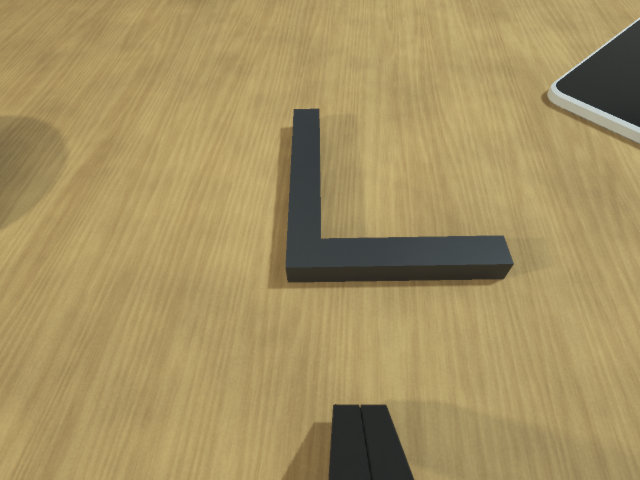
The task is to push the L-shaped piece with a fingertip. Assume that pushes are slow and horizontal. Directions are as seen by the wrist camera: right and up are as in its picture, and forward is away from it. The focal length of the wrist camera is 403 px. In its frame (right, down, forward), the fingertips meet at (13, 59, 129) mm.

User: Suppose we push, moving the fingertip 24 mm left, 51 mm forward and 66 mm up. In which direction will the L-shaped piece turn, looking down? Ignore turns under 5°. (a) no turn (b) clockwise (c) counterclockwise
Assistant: b

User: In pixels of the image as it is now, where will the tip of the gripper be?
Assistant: (295, 222)

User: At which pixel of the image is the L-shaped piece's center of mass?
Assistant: (346, 212)

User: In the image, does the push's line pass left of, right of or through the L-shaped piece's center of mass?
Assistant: Left of it
